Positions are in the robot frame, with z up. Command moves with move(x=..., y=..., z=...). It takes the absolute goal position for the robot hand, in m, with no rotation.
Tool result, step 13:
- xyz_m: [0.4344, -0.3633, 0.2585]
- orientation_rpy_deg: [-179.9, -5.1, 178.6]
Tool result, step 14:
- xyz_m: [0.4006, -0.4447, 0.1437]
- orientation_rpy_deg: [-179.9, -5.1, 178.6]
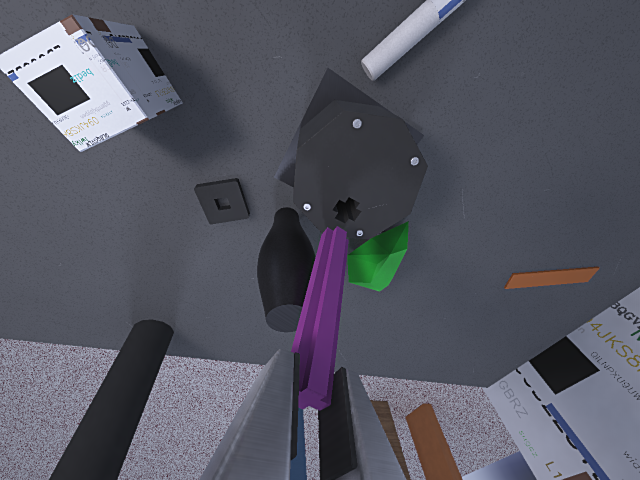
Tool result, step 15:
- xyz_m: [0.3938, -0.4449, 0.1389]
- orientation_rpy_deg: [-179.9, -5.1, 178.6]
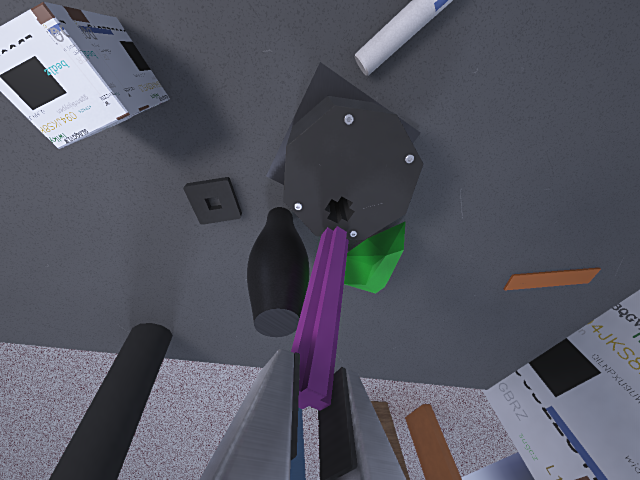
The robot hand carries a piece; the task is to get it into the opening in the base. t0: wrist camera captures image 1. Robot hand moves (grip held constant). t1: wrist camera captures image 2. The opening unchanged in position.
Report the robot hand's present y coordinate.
-0.4449
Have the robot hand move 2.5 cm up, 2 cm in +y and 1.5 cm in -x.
move(x=0.3788, y=-0.4249, z=0.1639)
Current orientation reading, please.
[-179.9, -5.1, 178.6]
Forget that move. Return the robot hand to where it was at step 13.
move(x=0.4344, y=-0.3633, z=0.2585)
